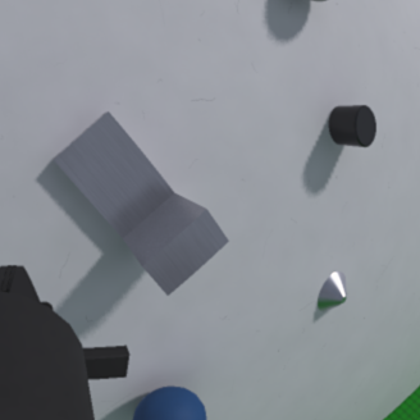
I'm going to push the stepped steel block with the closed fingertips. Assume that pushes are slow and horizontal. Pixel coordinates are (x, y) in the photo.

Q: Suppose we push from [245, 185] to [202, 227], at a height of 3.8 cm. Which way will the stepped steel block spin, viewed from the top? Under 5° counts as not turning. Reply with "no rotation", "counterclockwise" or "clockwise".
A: clockwise
